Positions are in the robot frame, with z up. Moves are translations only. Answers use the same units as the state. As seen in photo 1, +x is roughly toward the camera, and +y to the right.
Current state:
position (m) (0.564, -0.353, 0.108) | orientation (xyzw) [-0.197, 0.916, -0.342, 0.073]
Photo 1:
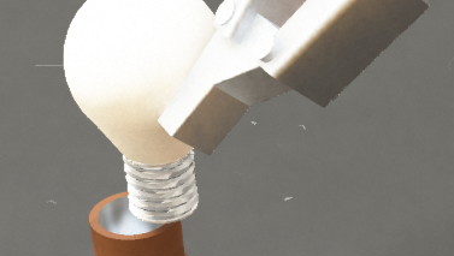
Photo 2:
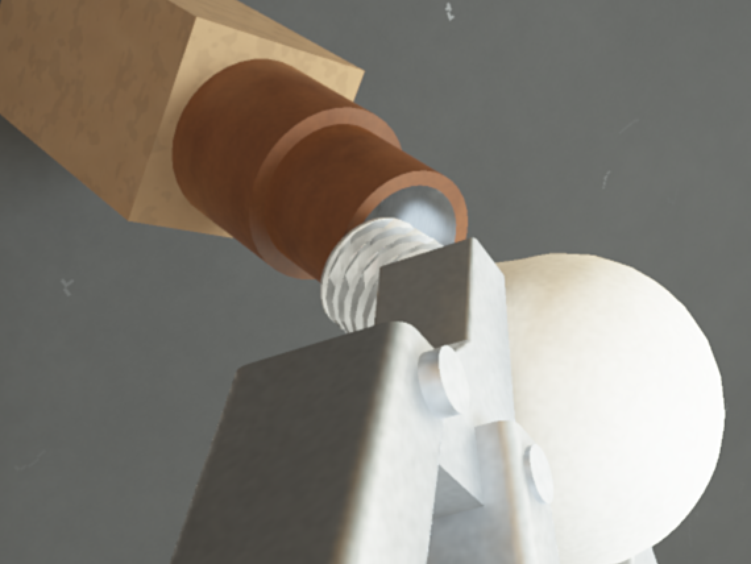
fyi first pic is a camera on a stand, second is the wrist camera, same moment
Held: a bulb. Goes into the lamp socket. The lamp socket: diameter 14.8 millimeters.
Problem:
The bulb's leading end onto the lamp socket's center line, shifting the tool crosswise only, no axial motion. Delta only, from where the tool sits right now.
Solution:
(-0.001, -0.006, 0.000)
